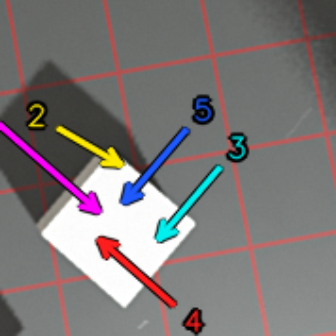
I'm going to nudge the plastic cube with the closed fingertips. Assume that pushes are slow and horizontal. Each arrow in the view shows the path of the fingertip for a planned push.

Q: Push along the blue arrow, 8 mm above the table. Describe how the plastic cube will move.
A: It slides along with almost no turn.
